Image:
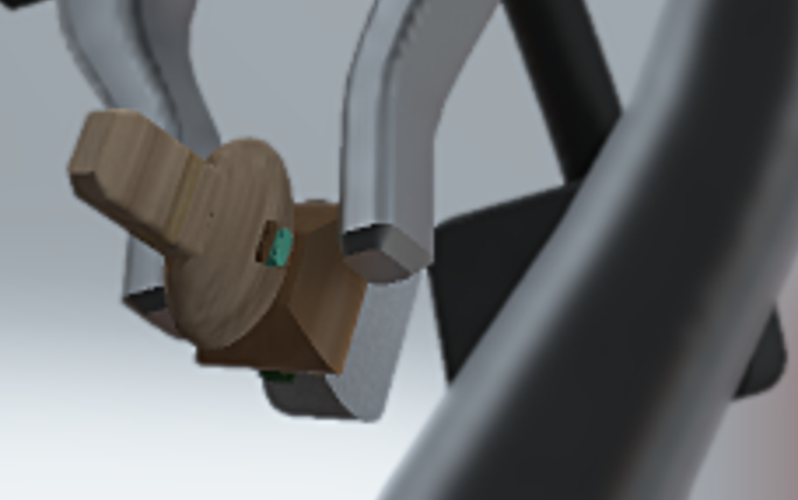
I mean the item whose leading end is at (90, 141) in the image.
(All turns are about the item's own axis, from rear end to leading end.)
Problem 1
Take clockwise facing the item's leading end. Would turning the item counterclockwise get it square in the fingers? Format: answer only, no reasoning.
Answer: yes

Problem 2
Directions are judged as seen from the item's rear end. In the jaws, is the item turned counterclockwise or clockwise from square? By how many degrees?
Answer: 17.2° counterclockwise

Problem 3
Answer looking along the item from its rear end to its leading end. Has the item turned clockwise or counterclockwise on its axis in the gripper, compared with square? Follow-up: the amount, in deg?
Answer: 17.2° counterclockwise

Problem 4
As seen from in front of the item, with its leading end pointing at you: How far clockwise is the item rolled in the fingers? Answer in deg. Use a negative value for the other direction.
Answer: 17.2
